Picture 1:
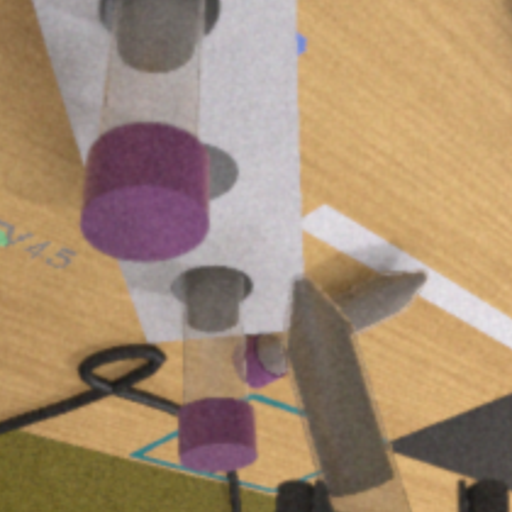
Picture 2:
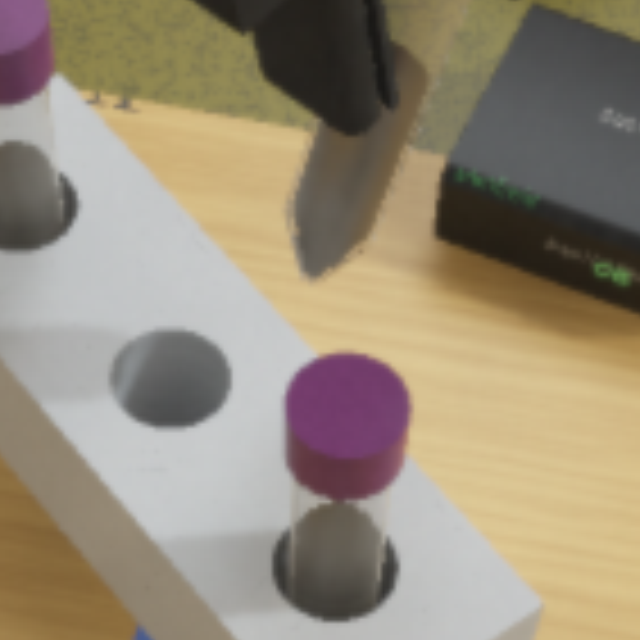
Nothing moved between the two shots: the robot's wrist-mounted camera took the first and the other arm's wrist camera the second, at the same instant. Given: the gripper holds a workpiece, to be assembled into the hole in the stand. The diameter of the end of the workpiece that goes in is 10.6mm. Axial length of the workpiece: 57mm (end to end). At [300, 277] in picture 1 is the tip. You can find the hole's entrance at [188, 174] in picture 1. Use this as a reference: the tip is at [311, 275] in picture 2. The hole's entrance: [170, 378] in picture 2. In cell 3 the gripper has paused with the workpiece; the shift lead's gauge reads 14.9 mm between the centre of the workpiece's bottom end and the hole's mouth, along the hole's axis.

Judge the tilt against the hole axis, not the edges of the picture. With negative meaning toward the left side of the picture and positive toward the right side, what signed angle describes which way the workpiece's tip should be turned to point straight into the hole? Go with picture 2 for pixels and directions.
+12°
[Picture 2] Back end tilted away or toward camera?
away
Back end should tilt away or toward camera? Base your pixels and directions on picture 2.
toward
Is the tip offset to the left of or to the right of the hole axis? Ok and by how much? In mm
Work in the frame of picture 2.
Right, 16.3 mm
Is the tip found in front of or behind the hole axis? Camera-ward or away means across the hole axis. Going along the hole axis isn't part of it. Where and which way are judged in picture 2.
Behind
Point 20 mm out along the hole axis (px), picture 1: [187, 292]
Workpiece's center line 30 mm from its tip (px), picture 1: [358, 475]
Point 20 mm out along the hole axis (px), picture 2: [164, 270]
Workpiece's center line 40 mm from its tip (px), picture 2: [408, 5]
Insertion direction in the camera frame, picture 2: [-0.06, 0.43, 0.90]
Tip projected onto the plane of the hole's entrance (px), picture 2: [307, 355]
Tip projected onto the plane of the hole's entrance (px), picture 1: [294, 194]
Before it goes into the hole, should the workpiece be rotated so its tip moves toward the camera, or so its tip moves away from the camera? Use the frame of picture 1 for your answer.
It should be rotated so its tip moves away from the camera.
